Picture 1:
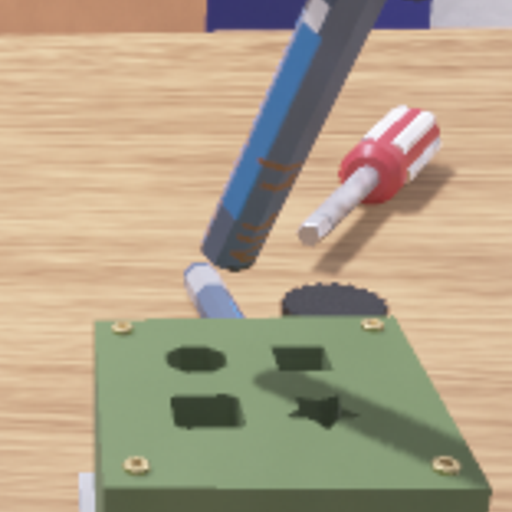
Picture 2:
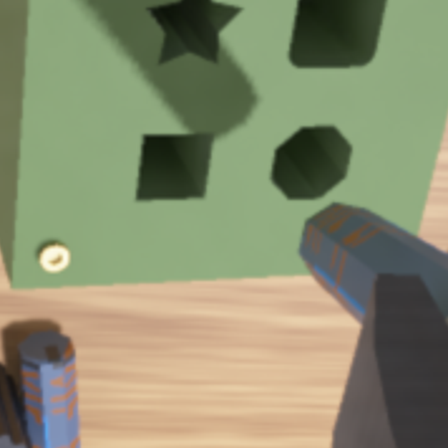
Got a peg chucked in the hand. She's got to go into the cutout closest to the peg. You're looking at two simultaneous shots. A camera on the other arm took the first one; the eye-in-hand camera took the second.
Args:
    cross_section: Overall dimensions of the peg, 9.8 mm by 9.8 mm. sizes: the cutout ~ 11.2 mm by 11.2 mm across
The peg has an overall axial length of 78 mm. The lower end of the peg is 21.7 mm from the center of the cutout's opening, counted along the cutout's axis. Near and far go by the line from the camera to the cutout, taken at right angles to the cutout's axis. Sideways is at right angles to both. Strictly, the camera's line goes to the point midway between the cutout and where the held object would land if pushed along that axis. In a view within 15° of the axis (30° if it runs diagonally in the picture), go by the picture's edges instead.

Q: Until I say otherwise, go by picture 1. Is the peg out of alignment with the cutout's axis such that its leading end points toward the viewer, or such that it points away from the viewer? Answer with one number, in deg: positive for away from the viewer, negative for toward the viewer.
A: 21.3

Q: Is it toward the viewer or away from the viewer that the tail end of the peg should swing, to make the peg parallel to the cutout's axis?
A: away
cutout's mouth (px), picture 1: [196, 359]
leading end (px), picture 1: [227, 253]
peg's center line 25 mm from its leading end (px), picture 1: [276, 148]
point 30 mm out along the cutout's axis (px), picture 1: [202, 209]
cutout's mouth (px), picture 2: [311, 163]
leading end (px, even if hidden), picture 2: [340, 244]
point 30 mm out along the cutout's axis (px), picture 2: [402, 282]
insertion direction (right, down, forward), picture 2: [-0.20, -0.52, 0.83]
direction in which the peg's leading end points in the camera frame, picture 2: [0.02, -0.16, 0.99]
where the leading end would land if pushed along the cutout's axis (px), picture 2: [279, 161]
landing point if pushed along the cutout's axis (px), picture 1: [221, 360]
